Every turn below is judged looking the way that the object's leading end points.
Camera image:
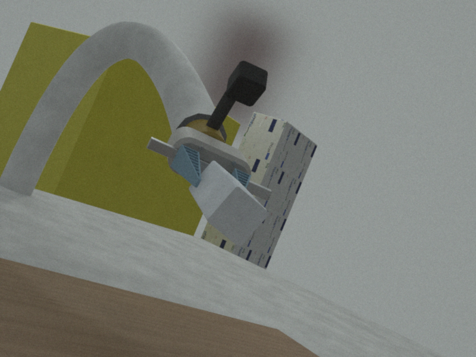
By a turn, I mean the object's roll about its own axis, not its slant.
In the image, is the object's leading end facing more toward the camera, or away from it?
Toward
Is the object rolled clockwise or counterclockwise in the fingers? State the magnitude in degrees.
Counterclockwise, 16 degrees
